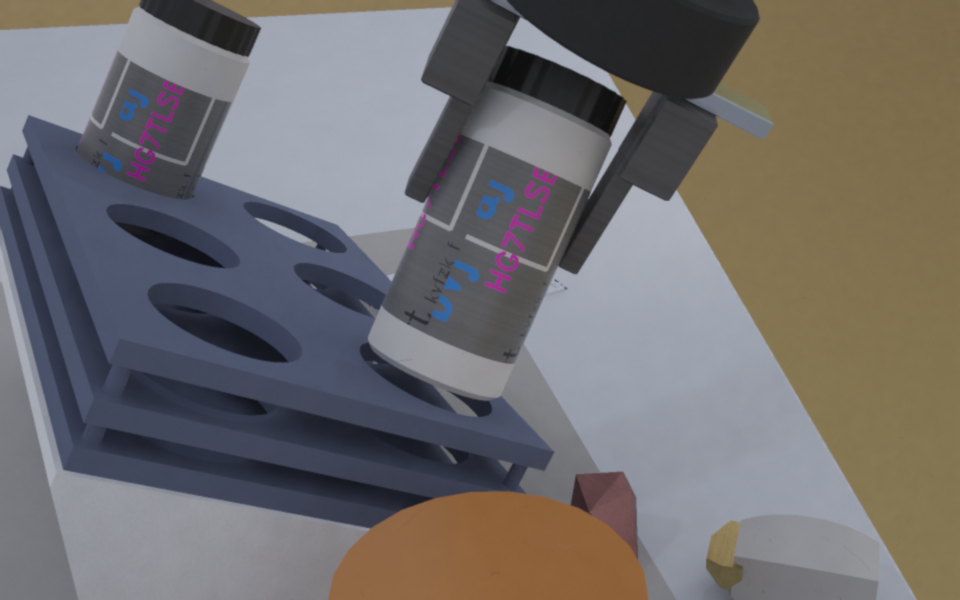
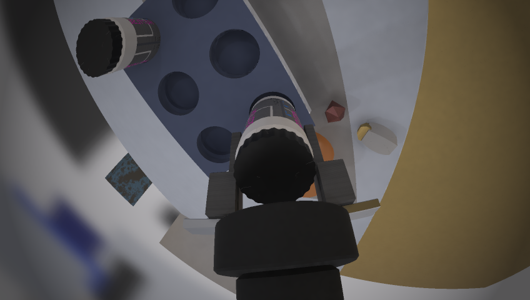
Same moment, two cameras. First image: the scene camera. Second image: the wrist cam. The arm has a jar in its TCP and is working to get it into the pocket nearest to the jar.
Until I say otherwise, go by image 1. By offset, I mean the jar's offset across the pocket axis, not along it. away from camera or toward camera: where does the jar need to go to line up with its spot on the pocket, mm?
away from camera, 2.8 mm

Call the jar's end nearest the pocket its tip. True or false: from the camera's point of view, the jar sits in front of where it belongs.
True

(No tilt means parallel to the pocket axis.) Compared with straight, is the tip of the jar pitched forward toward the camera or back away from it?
The tip is pitched forward toward the camera.

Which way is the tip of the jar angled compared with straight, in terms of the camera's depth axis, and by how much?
Toward the camera, 5.7°

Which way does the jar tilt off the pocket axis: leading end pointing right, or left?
Right

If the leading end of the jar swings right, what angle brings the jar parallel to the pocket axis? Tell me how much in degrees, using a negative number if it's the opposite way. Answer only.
-2.7
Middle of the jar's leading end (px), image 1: (432, 371)
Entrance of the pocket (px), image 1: (426, 378)
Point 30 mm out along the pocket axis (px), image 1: (466, 298)
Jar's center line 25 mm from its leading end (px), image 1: (462, 301)
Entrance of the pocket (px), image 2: (272, 114)
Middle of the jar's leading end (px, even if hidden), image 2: (273, 118)
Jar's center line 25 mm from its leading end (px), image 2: (273, 126)
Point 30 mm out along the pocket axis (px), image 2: (274, 126)
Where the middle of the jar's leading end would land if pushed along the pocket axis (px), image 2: (273, 116)
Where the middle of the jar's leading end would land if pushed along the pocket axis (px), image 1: (427, 381)

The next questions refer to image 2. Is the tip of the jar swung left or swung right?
It's swung right.

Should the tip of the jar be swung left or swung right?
It should be swung left.
